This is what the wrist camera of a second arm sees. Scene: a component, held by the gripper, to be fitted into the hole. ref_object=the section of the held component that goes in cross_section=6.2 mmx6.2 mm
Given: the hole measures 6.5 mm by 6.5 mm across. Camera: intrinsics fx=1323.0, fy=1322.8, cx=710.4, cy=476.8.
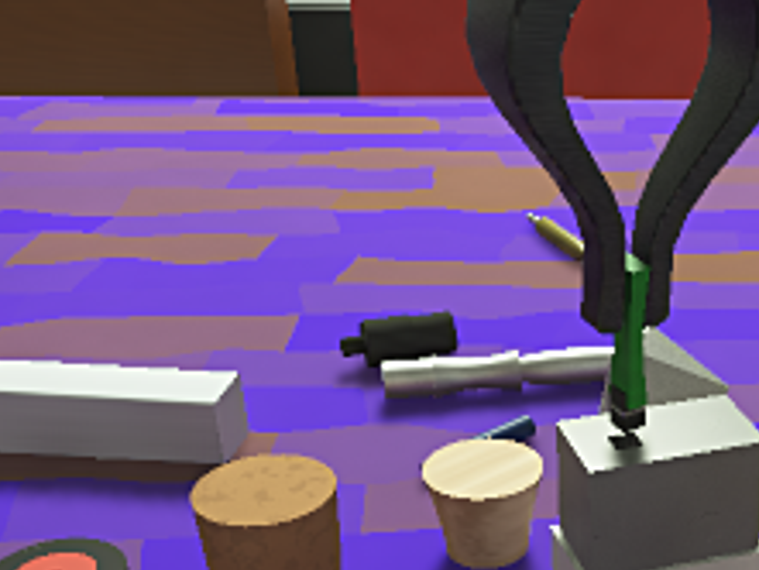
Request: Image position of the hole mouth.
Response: [625, 441]

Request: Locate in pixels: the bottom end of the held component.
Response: [627, 424]

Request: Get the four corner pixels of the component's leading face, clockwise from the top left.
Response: [608, 421], [631, 414], [646, 426], [623, 434]

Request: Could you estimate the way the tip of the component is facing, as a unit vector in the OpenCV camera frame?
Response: [-0.04, 0.82, 0.57]

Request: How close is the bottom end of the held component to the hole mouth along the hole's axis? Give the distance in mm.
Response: 2.4 mm

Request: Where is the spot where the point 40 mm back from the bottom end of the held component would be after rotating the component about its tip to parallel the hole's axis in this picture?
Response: [627, 256]

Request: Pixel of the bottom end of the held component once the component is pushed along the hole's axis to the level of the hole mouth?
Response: [627, 433]
